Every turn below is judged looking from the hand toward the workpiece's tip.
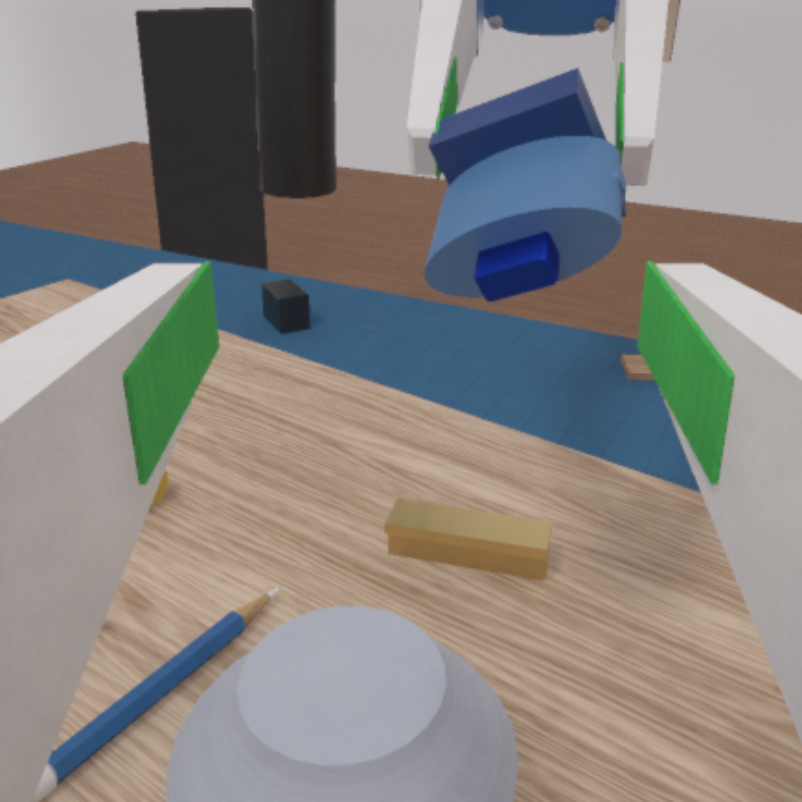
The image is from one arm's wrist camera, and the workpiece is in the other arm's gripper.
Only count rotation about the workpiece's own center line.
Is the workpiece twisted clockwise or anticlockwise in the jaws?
clockwise
